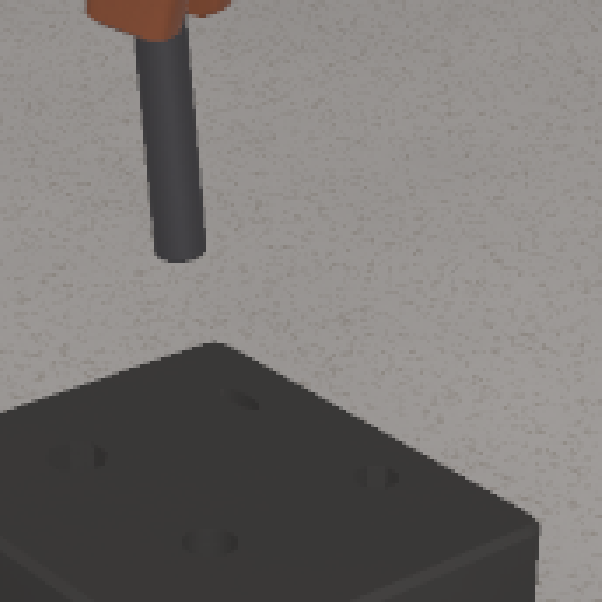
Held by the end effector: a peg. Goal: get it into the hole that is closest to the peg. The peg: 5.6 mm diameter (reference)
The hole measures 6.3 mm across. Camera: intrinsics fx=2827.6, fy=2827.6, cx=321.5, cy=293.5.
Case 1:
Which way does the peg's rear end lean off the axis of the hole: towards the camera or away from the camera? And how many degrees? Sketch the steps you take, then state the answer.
If it were straight, the peg would be seen about 66° from end-on
It's seen about 67° from end-on
Its rear end leans 67 - 66 = 1° away from the camera, so its bottom points towards the camera
So: Away, 1 deg
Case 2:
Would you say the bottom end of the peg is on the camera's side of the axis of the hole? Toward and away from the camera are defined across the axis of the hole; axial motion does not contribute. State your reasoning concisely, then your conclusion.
Bottom at (181, 253), hole at (210, 542)
Gap along the axis ≈ 32.1 mm
Pushed straight in, it lands at (179, 518)
Its miss has a component of 23.8 px away from the camera
Scale that way ≈ 4.54 px/mm
Offset = 23.8 / 4.54 = 5.2 mm
So: No
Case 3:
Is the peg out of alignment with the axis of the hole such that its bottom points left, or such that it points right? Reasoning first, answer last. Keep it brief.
Bottom at (181, 253)
20 mm back along its center line: (164, 75)
If it were straight, that would be at (182, 76)
The difference has a component of 17.9 px left
At about 9.72 px/mm, that's 17.9 / 9.72 = 1.8 mm
Its rear end leans asin(1.8 / 20) = 5° that way, so its bottom points right
So: Right
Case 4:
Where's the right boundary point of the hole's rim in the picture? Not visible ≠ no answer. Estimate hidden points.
(238, 542)
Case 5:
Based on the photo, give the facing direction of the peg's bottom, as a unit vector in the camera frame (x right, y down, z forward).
[0.06, 0.91, 0.40]
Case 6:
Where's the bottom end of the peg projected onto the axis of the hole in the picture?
(213, 274)
